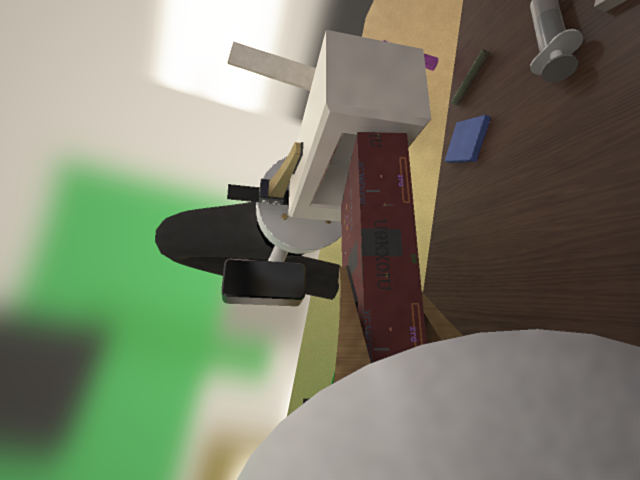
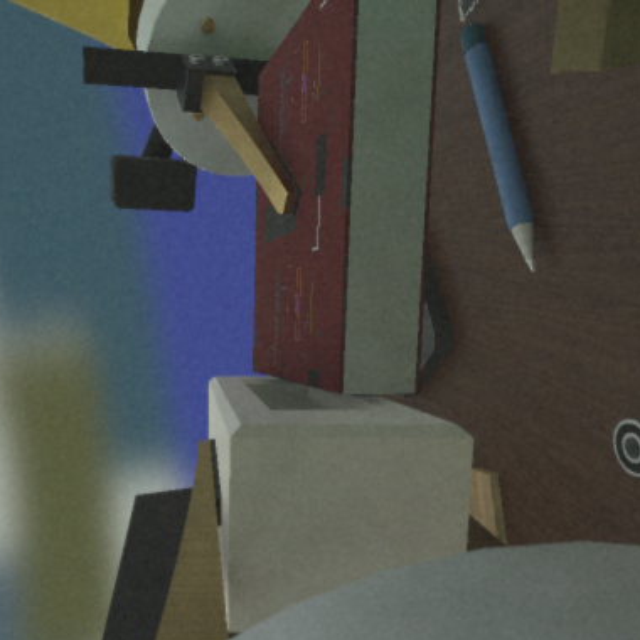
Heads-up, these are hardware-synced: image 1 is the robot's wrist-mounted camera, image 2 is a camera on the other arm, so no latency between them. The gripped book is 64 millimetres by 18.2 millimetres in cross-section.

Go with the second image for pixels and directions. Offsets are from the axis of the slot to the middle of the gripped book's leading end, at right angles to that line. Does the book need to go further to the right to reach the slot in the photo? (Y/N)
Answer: N

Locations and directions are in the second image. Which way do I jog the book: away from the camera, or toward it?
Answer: toward

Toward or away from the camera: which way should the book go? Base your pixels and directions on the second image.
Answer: Toward the camera

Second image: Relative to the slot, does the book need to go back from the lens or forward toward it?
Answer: Forward toward the lens, 10.1 mm.
